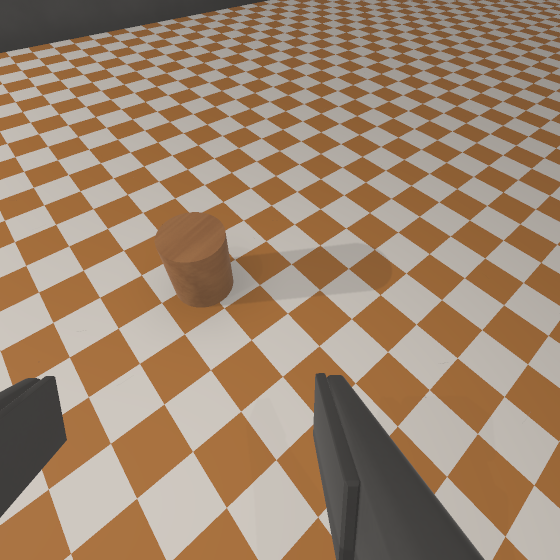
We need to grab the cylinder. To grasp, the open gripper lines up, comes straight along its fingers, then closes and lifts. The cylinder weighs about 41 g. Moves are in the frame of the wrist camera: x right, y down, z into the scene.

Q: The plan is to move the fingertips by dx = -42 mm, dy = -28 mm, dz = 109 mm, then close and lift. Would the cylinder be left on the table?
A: Yes.

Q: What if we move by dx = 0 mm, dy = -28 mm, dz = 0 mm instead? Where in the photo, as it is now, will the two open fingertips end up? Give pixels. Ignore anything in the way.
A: (62, 290) and (313, 290)

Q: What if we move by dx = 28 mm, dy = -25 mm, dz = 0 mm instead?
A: (177, 305) and (425, 304)
